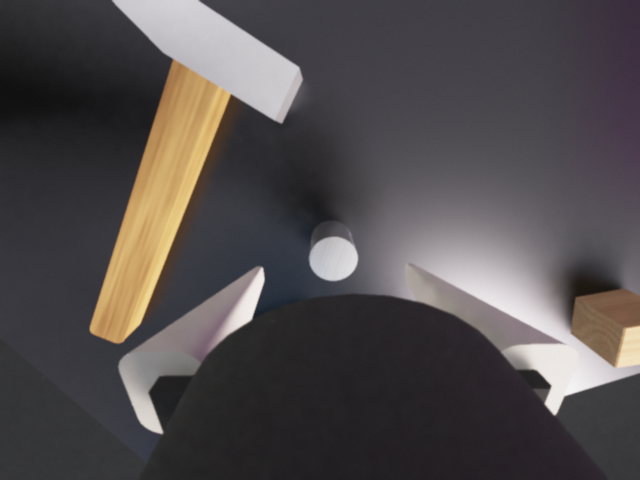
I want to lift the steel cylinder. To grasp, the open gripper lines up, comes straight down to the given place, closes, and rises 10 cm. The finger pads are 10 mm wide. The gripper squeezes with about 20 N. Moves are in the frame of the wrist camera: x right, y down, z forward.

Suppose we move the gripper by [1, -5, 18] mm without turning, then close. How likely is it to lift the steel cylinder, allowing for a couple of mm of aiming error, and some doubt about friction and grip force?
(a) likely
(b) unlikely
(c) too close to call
c
